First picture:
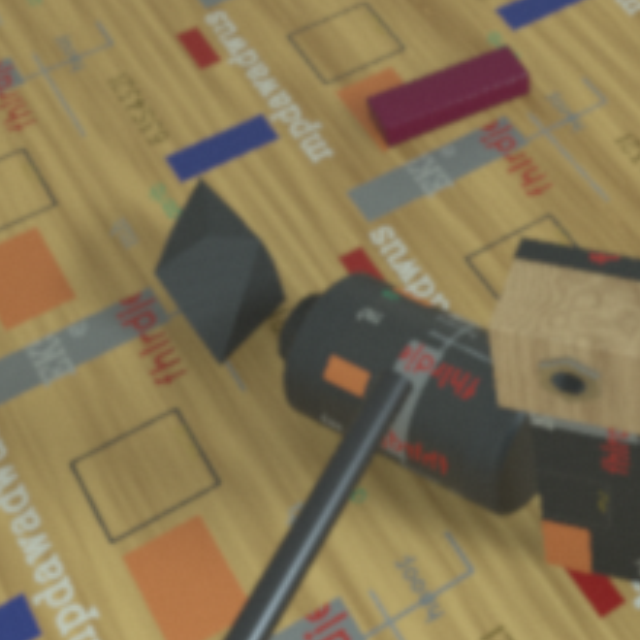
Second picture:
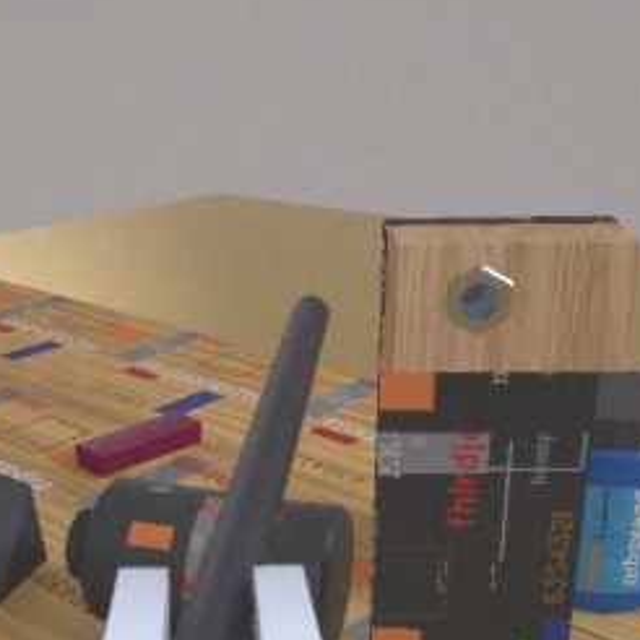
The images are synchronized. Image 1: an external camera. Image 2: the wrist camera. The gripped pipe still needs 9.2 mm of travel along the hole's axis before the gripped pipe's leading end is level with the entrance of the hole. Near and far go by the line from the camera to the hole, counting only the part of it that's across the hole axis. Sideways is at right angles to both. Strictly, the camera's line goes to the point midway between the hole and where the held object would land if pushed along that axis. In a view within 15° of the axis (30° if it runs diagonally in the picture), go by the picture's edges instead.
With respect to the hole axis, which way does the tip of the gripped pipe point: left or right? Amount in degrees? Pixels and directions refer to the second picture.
9° right

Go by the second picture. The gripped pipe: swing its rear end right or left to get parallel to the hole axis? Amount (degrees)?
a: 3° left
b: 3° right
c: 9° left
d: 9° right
d
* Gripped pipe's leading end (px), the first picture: (397, 380)
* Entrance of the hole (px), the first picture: (568, 383)
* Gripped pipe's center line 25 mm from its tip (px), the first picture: (350, 461)
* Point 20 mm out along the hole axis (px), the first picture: (546, 447)
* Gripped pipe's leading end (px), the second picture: (310, 313)
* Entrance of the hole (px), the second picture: (480, 301)
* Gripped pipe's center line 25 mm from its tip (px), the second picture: (299, 350)
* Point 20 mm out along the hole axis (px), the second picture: (496, 323)
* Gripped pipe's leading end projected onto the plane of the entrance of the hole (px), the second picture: (309, 303)
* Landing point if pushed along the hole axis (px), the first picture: (409, 352)
